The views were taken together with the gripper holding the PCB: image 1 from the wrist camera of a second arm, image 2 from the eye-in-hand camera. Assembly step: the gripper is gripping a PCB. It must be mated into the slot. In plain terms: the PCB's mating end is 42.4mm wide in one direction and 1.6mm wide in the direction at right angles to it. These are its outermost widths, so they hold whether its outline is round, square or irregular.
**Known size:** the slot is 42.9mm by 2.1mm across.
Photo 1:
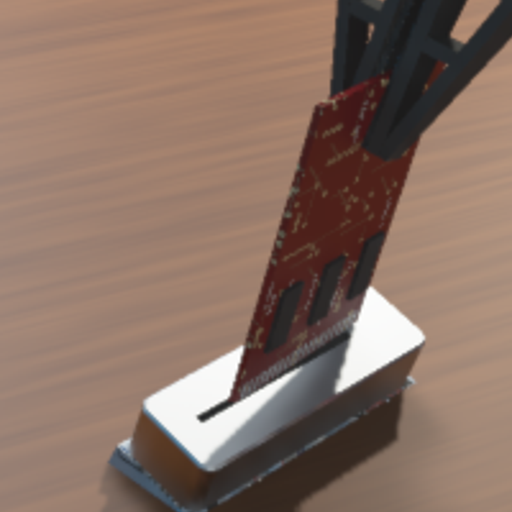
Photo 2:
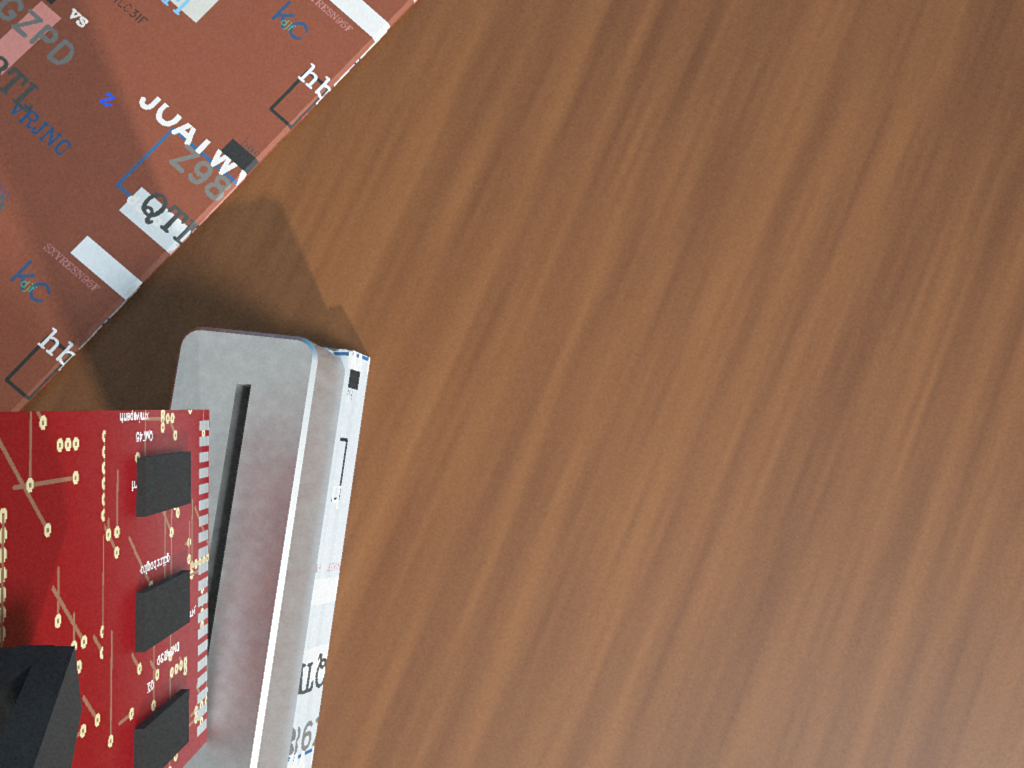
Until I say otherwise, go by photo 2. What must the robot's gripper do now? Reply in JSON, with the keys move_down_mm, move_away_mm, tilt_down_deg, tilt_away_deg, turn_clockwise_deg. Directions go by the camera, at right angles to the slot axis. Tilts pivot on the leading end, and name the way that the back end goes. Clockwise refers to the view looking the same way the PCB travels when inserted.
{"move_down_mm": -3.7, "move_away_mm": -1.2, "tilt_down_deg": -7, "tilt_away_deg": 6, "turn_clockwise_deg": 7}

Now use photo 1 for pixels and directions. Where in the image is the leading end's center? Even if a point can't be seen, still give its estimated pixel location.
[295, 359]

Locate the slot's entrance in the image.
[276, 375]

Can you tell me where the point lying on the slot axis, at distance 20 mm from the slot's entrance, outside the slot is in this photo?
[306, 304]

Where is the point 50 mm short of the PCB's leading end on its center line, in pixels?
[366, 137]

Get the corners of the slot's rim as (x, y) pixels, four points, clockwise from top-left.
[194, 416], [346, 330], [353, 336], [202, 423]

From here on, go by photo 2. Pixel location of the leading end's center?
[202, 574]

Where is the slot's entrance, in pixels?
[218, 543]

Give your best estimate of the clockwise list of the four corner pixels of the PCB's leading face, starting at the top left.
[197, 411], [209, 411], [207, 738], [194, 738]

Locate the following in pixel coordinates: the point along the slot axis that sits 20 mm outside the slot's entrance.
[142, 548]

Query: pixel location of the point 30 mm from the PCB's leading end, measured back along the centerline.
[101, 628]

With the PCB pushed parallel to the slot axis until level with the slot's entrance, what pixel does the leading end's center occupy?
[211, 573]

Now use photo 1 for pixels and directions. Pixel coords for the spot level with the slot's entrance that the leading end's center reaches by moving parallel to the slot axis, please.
[291, 368]
